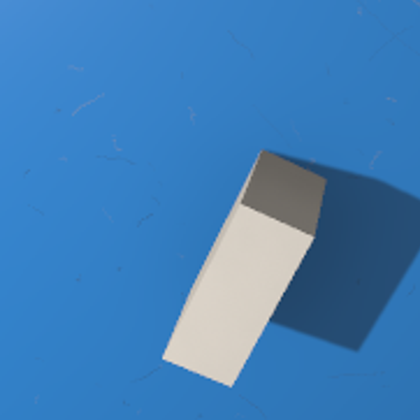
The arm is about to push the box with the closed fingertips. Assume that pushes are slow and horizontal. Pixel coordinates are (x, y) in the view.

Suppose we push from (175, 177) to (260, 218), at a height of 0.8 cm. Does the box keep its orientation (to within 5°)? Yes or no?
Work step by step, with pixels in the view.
In the view, it goes mostly right.
The center of mass is at (247, 265). Projected to the push's height, it's at (253, 246).
The push's line passes above the center of mass.
Pushing right, above the center of mass, turns it clockwise.
Answer: No
